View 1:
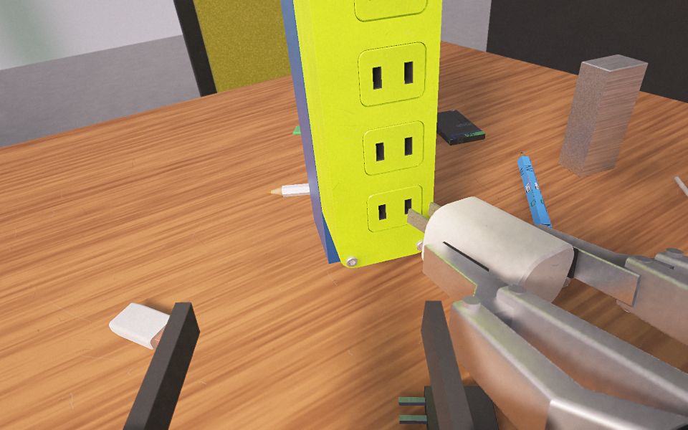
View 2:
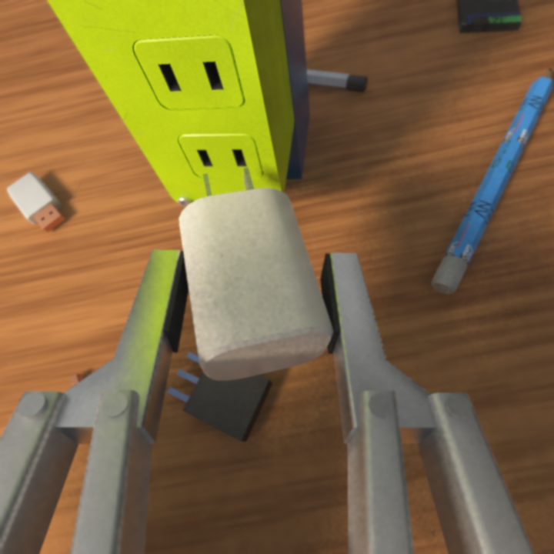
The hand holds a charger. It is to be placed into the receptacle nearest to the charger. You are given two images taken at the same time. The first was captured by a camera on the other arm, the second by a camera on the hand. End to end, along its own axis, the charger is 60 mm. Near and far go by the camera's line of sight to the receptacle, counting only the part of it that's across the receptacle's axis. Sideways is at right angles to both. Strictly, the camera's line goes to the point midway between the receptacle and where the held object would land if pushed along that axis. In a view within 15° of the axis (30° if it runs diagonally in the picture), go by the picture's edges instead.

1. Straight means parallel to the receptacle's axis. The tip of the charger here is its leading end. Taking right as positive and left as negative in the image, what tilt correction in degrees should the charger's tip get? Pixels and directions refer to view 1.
19°
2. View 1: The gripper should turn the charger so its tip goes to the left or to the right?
So the tip goes to the right.
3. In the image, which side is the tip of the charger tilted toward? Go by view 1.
Left
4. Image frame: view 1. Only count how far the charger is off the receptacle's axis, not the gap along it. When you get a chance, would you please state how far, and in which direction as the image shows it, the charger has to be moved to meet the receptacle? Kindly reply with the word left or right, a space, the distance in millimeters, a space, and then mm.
left 8 mm
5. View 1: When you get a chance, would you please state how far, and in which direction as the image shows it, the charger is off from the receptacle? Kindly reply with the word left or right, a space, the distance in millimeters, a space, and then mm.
right 8 mm
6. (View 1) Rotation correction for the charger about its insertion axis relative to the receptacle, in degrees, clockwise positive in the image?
-10
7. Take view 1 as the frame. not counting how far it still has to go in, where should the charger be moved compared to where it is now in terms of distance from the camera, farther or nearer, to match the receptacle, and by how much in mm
farther, 3 mm
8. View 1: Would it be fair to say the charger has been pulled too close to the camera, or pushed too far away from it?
pulled
